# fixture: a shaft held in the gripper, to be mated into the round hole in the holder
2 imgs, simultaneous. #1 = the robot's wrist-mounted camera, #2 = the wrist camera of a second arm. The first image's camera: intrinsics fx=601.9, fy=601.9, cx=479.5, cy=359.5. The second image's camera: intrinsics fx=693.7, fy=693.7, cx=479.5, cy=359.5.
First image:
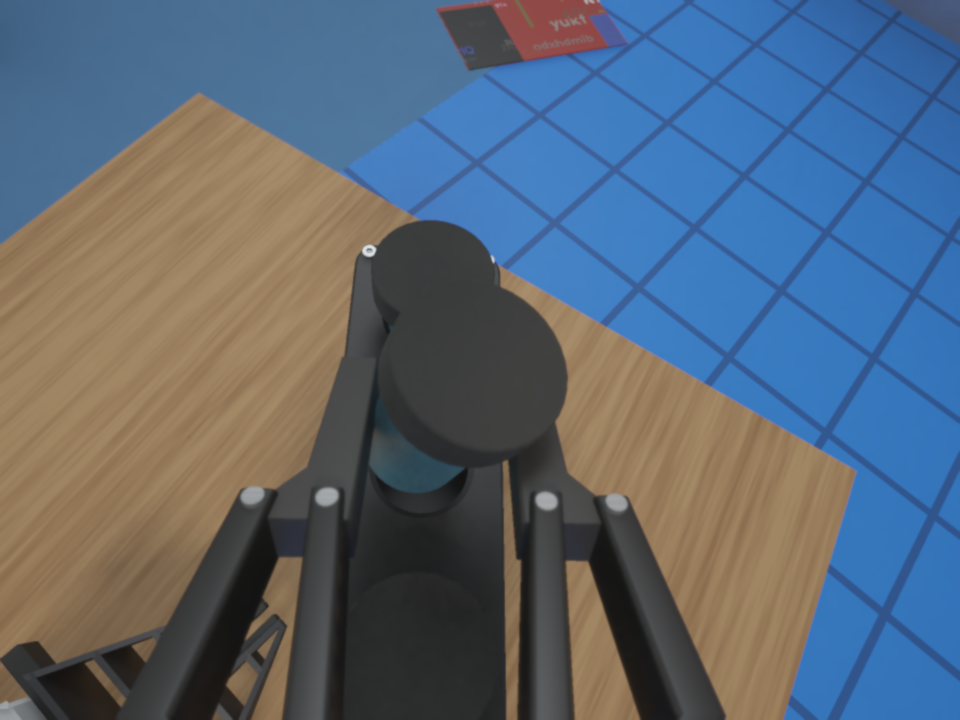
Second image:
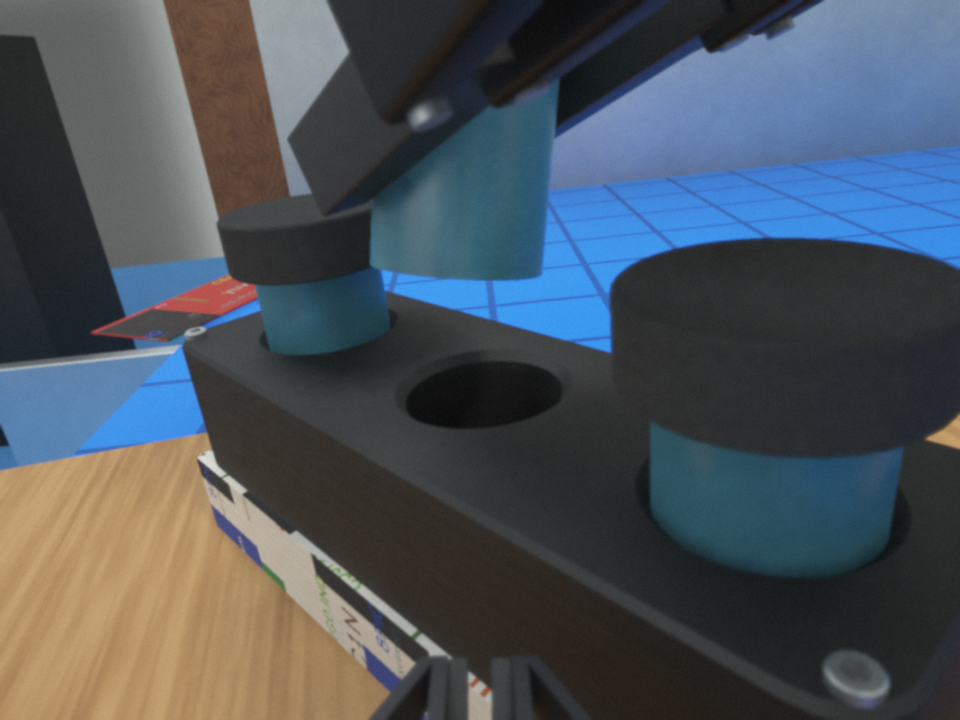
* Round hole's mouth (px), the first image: (422, 464)
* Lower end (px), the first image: (414, 441)
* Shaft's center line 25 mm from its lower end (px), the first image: (438, 413)
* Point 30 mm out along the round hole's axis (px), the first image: (426, 436)
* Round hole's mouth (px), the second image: (482, 384)
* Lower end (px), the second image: (456, 267)
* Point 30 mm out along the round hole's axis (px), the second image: (466, 239)
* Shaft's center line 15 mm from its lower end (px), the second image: (461, 184)
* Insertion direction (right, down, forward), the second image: [0.10, 0.91, 0.40]
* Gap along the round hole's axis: 25.5 mm
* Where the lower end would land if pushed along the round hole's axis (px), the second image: (471, 390)
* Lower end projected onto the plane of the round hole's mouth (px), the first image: (412, 464)

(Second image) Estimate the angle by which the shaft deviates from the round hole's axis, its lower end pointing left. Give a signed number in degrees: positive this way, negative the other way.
+9.9

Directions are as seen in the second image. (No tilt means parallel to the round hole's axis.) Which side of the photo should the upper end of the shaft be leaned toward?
The left.

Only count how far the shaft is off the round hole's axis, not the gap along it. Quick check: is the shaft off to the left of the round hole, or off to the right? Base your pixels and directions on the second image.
It's off to the left.

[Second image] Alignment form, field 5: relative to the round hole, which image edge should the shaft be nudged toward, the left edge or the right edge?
Right edge

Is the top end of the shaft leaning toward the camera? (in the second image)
No

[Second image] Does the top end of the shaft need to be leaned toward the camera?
Yes

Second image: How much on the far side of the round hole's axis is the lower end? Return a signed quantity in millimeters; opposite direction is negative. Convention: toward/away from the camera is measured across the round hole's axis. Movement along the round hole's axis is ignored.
-2.1
